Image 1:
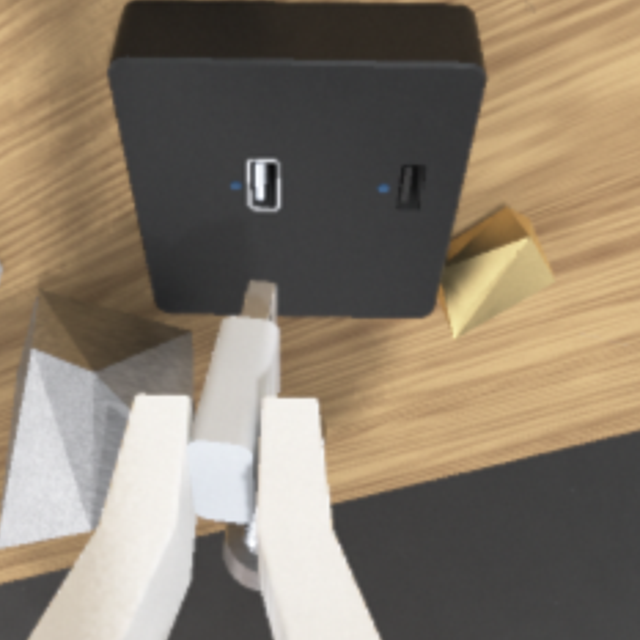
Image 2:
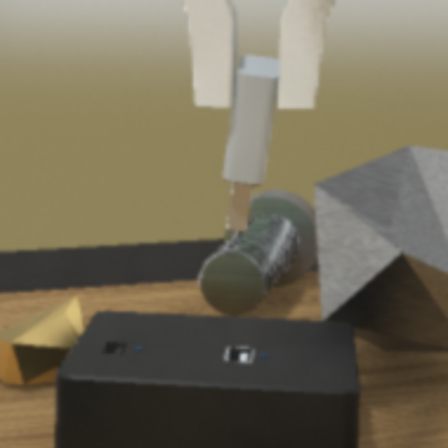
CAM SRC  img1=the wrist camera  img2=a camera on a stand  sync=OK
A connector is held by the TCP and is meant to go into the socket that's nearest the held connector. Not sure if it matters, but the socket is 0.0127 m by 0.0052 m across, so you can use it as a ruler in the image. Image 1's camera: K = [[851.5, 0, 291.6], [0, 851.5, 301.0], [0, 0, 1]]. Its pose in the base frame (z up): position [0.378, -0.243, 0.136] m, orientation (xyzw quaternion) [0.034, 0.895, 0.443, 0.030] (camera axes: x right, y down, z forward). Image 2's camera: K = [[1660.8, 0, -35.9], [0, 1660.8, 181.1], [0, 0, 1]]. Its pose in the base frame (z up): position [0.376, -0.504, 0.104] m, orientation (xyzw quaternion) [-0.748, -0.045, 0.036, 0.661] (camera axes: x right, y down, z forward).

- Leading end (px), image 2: (237, 223)
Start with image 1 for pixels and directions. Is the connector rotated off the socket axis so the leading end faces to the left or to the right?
Right
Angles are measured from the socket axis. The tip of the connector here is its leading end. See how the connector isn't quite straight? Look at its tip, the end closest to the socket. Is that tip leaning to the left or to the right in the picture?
Right
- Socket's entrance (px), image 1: (263, 185)
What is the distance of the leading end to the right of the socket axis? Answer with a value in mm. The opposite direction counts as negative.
1.1
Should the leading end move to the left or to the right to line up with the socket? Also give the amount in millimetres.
1.1 mm left
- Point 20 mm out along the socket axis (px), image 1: (259, 264)
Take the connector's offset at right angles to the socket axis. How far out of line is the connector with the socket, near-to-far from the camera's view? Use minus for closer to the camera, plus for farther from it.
-1.4 mm
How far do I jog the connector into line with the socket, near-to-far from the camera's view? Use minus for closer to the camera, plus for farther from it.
+1.4 mm
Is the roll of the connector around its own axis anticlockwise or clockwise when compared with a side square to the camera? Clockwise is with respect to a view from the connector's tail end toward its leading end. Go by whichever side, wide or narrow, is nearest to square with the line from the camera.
Anticlockwise
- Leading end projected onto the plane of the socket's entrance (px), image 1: (269, 180)
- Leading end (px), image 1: (263, 306)
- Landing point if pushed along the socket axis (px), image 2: (234, 355)
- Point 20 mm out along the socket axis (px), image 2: (242, 268)
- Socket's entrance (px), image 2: (239, 354)
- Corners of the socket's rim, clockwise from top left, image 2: (229, 348), (252, 349), (250, 361), (226, 360)
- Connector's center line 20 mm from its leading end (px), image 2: (249, 139)
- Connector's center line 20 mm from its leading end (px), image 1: (242, 394)
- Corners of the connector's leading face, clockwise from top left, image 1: (249, 279), (276, 282), (275, 333), (250, 330)
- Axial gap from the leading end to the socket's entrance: 30.6 mm
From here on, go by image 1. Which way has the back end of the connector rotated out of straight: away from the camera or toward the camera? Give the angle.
Toward the camera, 9.6°
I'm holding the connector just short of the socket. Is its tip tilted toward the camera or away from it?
Away from the camera.
